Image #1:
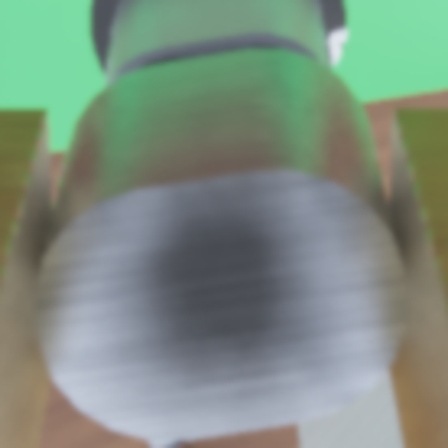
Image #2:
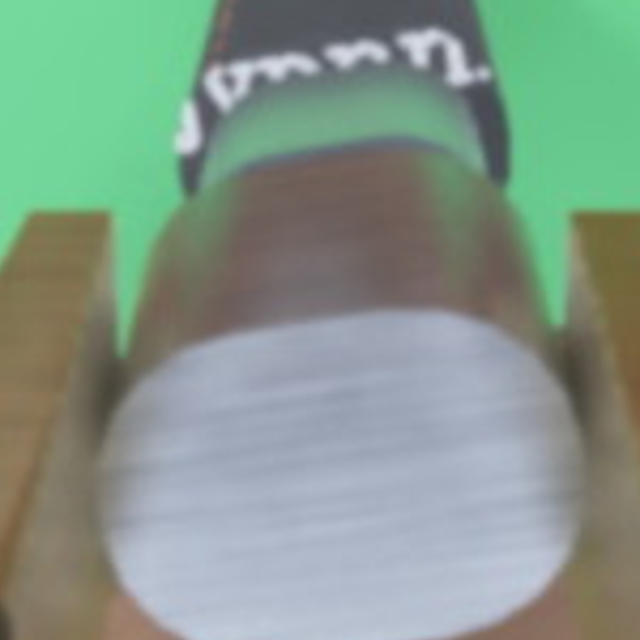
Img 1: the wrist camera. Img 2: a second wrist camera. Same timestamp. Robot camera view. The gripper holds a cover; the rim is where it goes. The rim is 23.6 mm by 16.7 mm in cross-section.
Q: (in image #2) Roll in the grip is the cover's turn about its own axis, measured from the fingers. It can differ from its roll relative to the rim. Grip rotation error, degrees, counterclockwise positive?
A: +10°

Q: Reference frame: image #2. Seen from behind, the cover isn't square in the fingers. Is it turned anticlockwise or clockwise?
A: anticlockwise

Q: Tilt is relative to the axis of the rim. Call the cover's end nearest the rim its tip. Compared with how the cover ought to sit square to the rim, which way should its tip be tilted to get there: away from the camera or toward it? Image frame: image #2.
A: Away from the camera
